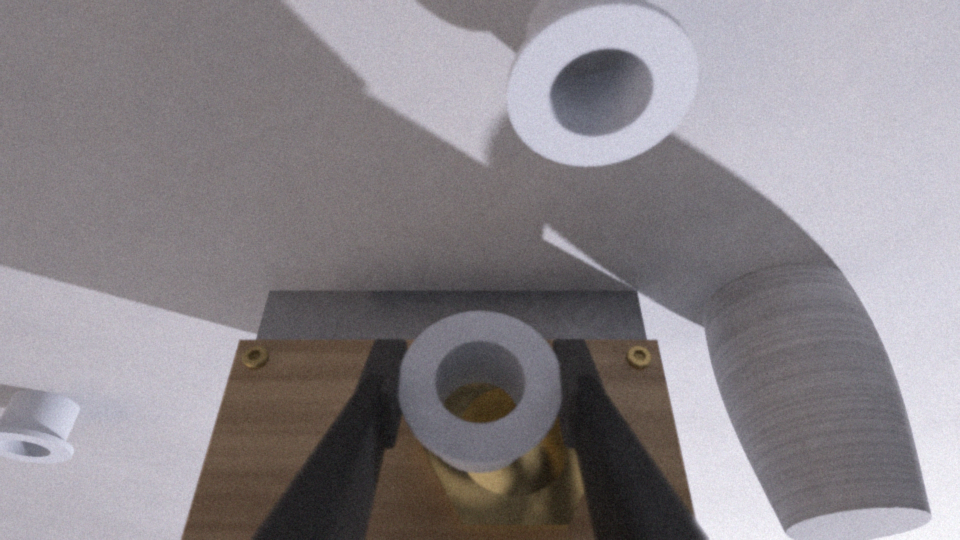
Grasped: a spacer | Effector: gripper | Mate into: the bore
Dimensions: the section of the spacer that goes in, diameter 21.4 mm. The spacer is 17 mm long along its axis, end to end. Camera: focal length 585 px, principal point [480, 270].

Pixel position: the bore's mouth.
[513, 438]
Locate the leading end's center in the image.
[479, 418]
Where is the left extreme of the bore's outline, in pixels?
[456, 434]
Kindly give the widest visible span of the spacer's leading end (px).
107
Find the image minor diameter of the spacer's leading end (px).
102
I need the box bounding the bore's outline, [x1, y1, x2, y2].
[456, 387, 569, 495]
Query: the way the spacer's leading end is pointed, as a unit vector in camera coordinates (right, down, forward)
[-0.01, 0.60, 0.80]
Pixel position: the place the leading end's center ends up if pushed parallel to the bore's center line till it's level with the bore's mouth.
[479, 424]
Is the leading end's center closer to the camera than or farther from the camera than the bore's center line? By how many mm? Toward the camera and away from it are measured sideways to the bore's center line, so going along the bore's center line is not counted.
2.4 mm farther
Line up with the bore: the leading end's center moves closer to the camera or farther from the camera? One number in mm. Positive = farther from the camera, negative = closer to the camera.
-2.4
